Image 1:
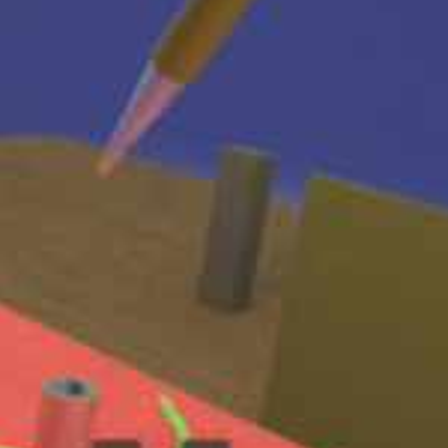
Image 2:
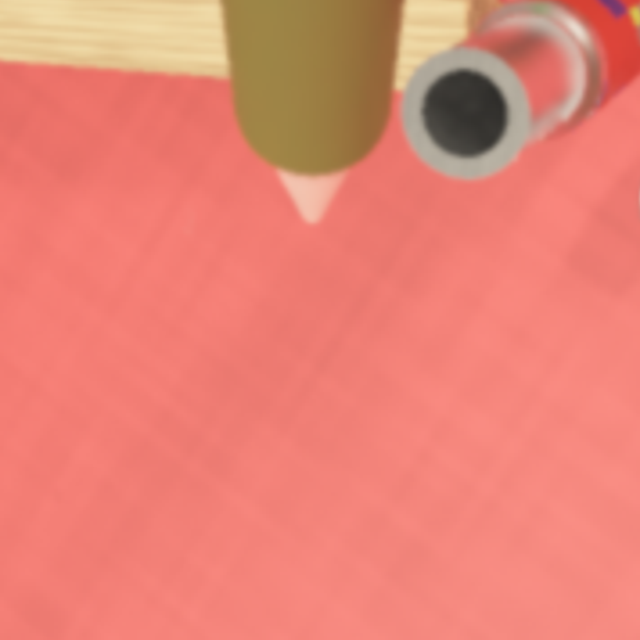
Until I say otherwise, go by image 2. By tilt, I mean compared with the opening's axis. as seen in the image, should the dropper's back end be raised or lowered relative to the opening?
it should be lowered.
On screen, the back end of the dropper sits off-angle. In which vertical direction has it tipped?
Up
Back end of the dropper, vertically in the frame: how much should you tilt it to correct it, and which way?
25°, down
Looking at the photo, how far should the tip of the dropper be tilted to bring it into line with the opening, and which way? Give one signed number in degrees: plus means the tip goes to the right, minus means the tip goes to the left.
16°
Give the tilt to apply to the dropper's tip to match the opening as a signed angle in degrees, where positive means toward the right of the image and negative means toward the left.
+16°
